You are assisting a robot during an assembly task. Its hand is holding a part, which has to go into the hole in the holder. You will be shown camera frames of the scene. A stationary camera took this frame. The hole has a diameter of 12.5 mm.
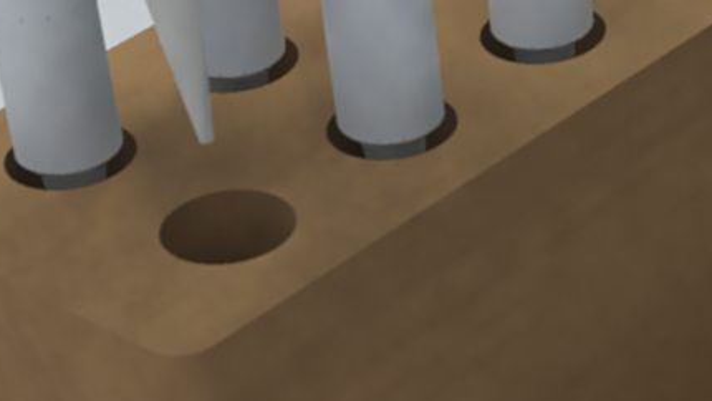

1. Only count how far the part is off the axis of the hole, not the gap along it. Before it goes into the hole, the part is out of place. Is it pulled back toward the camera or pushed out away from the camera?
Pushed out
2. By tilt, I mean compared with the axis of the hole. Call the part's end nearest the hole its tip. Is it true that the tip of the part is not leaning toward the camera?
No
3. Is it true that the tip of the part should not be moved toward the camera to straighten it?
Yes
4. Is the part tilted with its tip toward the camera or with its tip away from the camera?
It's tilted 9.9° with its tip toward the camera.
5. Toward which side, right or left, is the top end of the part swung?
left
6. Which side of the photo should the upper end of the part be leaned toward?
The right.
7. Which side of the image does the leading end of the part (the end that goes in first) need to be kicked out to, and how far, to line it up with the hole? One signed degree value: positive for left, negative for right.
3.8°
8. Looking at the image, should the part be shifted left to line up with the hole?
No
